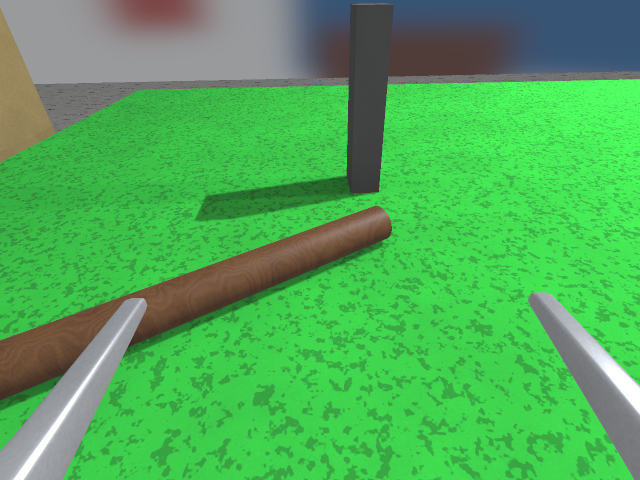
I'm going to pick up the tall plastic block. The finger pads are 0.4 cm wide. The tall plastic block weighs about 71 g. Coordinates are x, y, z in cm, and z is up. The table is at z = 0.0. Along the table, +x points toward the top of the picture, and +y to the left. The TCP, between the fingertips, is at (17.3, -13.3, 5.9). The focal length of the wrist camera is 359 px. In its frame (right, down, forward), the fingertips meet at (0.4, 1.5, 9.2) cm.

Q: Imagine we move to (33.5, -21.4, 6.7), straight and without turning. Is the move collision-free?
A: Yes.

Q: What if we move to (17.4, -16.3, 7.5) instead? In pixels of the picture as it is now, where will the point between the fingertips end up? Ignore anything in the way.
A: (466, 243)

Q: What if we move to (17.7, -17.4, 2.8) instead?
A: (466, 360)

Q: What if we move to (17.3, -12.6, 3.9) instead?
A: (314, 351)
